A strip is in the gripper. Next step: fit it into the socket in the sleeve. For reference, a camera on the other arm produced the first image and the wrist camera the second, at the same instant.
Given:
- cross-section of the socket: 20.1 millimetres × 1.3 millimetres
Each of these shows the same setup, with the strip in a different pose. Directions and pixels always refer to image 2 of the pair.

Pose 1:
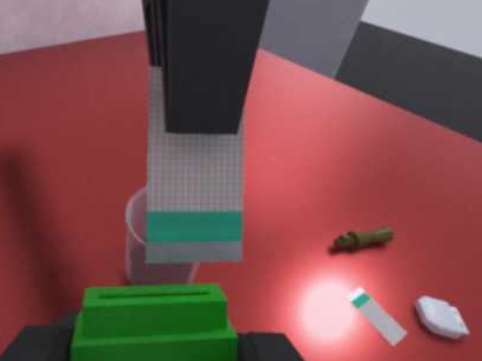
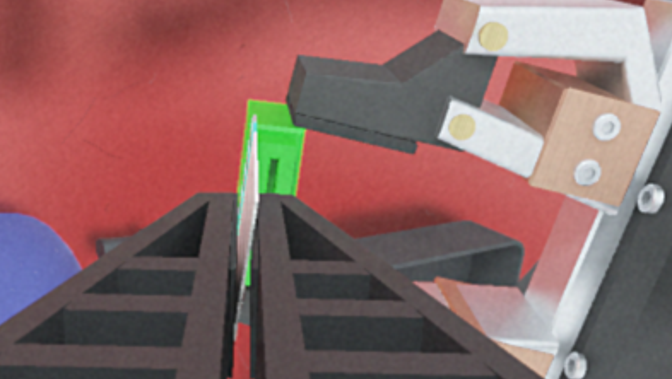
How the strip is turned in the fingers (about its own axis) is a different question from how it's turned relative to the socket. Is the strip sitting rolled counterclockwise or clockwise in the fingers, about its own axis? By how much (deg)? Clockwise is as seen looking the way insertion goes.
7 deg clockwise
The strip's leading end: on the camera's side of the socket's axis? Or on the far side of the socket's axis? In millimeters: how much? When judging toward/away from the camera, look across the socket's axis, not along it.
9 mm to the camera's side
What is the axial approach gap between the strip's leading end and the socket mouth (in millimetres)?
4

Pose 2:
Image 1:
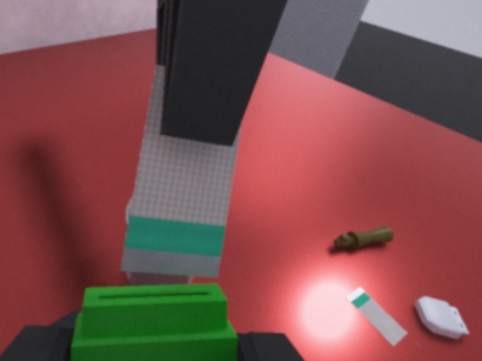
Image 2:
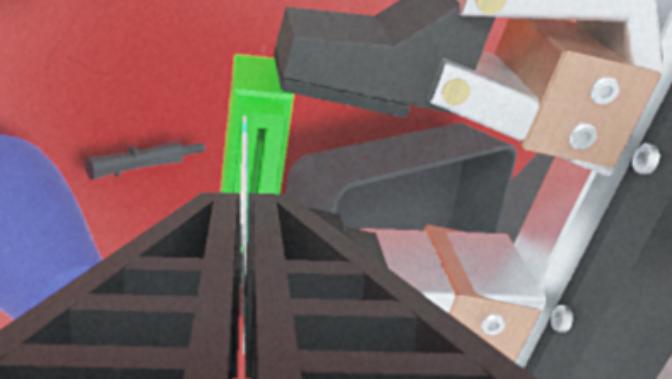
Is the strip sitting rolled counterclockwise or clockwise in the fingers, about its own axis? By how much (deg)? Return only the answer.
2 deg counterclockwise
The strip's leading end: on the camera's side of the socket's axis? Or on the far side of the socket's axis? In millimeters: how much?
3 mm to the camera's side
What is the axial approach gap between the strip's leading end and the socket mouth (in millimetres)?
3

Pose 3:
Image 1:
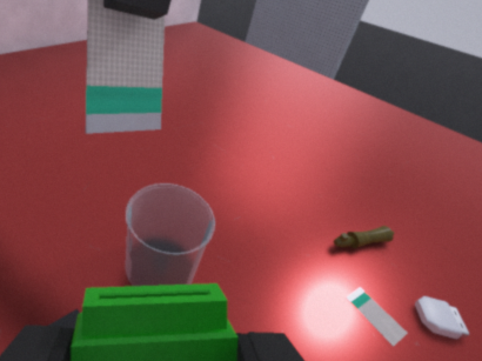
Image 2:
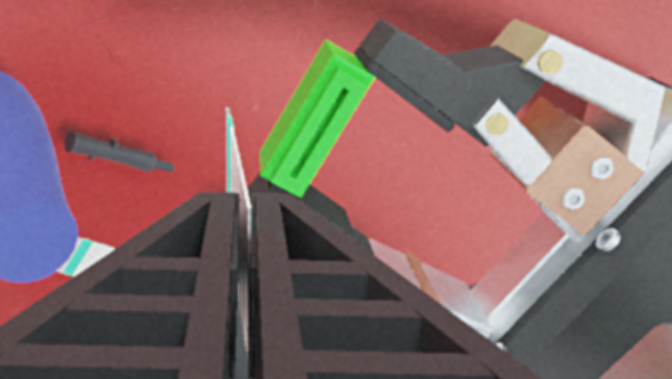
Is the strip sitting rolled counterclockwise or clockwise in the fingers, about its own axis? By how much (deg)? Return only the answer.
1 deg counterclockwise
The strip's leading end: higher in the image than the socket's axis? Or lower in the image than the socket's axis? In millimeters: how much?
3 mm higher
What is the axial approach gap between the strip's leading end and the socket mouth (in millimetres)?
29

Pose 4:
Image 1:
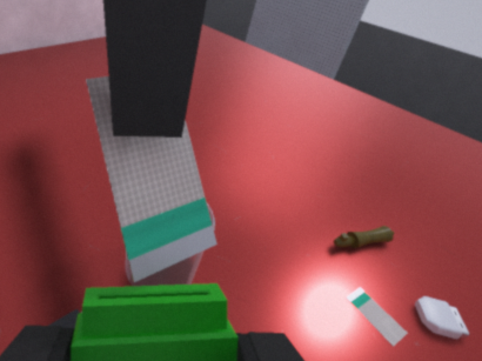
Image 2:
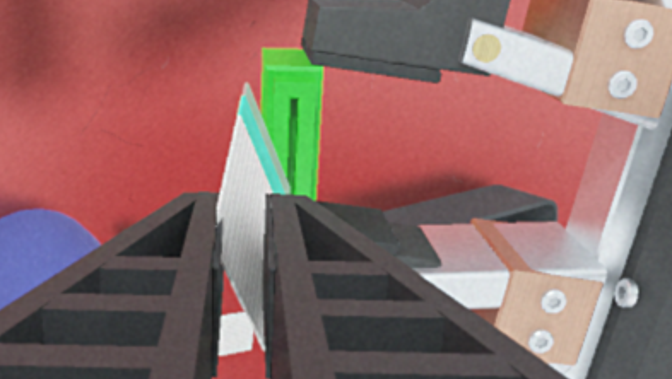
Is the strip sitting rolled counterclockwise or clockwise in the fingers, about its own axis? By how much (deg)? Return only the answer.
22 deg counterclockwise
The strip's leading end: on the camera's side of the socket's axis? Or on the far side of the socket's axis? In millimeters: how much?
5 mm to the camera's side
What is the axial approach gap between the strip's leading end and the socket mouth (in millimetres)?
4

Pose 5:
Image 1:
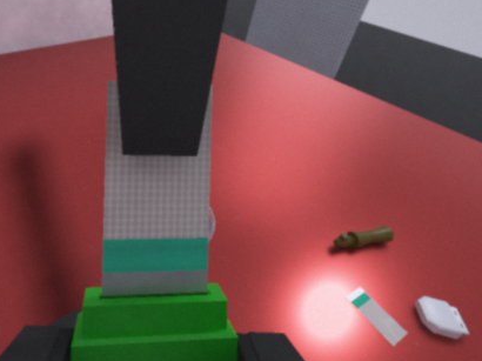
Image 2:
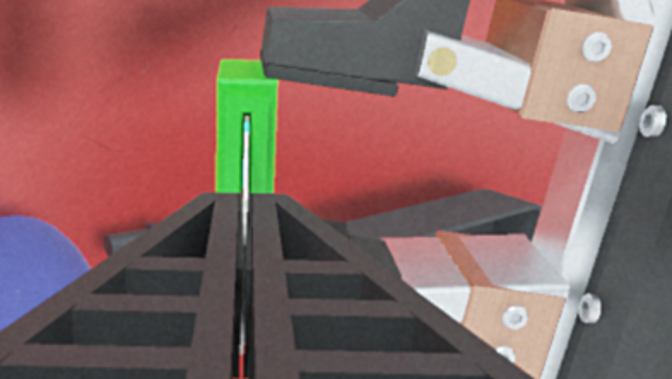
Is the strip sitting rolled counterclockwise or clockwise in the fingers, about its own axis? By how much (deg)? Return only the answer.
0 deg
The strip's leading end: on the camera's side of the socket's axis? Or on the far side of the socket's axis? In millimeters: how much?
0 mm
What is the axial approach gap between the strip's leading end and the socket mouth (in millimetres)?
0
